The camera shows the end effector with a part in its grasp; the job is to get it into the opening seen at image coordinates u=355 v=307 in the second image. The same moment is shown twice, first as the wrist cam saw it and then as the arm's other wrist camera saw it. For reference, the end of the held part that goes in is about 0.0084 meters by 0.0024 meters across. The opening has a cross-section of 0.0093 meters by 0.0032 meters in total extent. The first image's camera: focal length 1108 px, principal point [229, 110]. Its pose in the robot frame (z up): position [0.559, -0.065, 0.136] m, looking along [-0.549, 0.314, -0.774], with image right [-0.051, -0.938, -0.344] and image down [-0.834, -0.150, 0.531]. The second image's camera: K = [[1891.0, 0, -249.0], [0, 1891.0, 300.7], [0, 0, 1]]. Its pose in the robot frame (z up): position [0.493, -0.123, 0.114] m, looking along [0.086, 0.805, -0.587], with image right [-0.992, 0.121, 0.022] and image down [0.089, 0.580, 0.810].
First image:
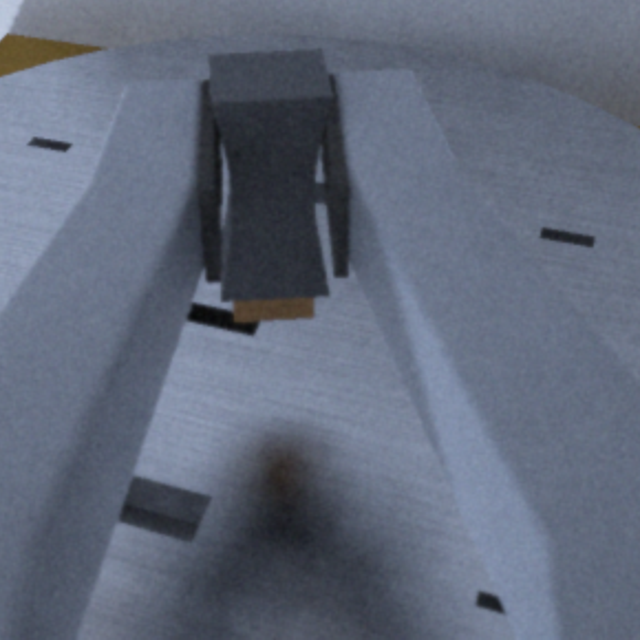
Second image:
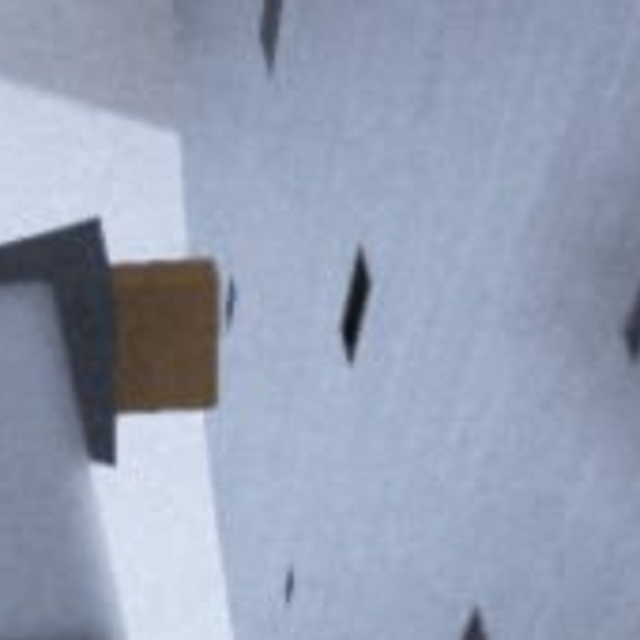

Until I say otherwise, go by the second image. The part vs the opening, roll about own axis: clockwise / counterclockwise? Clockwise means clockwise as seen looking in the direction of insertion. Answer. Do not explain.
counterclockwise
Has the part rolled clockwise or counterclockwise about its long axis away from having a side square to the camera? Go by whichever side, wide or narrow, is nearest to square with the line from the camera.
clockwise
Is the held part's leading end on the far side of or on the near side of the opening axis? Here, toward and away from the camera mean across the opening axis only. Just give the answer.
near side
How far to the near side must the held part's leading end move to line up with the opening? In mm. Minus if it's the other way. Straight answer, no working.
-12
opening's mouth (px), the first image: [220, 318]
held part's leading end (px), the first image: [273, 313]
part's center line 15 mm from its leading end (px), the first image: [271, 196]
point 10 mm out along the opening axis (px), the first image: [216, 253]
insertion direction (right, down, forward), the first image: [0.05, 0.83, 0.55]
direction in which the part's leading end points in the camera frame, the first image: [0.04, 0.85, 0.52]
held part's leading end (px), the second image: [216, 334]
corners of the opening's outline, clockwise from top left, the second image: [360, 238], [371, 283], [350, 372], [339, 329]
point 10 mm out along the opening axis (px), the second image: [186, 321]
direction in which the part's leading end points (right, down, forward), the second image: [0.99, -0.06, -0.11]
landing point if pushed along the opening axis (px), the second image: [406, 318]
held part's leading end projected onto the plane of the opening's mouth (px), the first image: [276, 380]
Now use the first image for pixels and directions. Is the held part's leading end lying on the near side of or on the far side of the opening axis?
near side
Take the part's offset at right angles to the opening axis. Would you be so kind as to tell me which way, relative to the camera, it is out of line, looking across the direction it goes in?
Toward the camera
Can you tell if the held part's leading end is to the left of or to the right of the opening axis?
right
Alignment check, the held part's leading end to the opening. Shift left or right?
left
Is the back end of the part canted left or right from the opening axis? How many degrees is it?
1° right
